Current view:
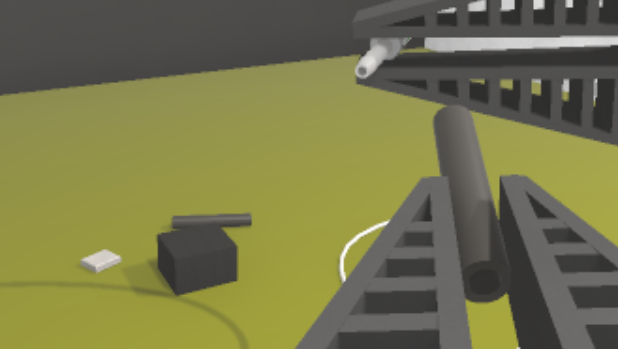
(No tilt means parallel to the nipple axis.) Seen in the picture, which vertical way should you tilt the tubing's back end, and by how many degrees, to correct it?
Up, 8°
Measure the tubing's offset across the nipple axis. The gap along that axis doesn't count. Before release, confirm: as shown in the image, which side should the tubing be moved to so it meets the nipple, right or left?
Left
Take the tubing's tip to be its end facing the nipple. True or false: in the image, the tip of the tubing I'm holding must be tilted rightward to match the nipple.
True
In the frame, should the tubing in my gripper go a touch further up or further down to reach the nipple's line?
up
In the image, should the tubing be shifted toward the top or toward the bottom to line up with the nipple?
Toward the top
